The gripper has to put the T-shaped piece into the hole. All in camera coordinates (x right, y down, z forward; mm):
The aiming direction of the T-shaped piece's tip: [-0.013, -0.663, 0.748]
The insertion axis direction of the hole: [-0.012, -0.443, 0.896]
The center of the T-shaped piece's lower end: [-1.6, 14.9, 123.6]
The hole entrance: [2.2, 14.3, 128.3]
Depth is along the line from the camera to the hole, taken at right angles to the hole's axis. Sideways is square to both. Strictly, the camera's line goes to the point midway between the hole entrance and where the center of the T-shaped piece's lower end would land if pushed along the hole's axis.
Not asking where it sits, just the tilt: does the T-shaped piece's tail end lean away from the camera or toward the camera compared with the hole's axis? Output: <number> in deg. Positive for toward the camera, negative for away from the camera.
-15
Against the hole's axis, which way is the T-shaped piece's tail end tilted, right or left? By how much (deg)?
0 deg
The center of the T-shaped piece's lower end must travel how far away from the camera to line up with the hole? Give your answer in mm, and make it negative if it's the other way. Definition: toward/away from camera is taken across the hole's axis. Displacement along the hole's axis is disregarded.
2
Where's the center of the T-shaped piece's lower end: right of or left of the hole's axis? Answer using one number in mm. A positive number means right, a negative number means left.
-4
